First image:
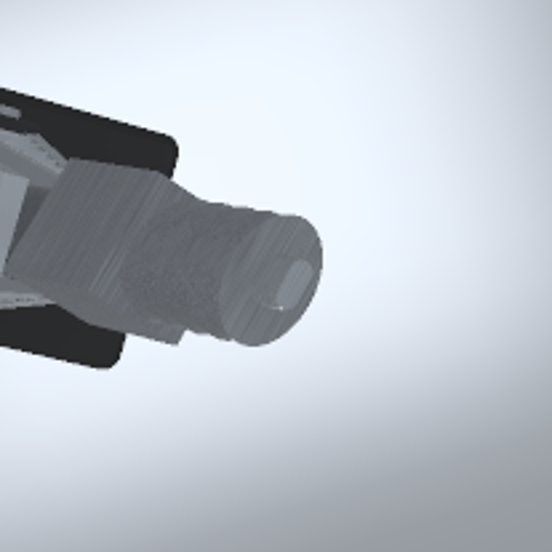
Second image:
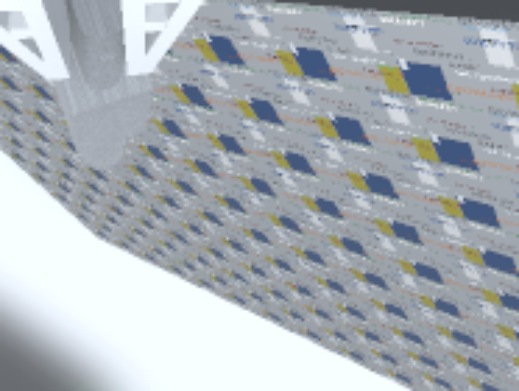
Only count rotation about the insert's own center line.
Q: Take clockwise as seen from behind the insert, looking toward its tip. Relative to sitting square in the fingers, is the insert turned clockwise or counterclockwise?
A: Counterclockwise
